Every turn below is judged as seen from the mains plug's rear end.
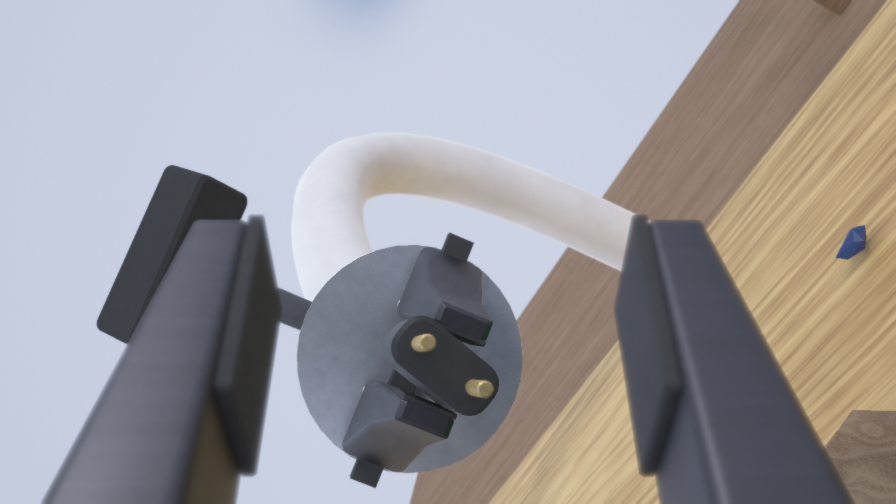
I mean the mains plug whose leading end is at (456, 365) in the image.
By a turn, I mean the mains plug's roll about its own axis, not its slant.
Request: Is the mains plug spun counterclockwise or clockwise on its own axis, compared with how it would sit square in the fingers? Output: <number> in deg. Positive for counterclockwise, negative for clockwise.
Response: 17
